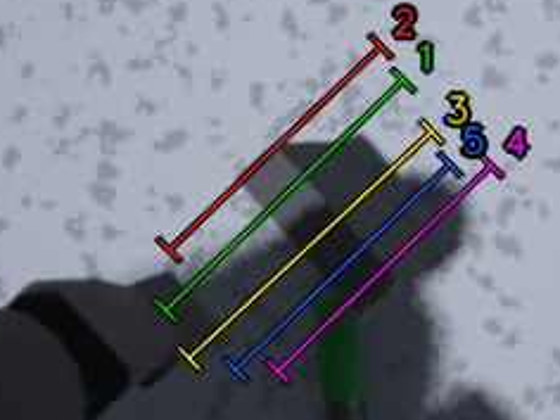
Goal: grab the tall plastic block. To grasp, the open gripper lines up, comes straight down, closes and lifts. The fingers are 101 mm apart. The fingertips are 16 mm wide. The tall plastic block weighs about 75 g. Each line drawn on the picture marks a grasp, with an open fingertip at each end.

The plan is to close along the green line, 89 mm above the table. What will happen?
The fingers miss it, and close on air.
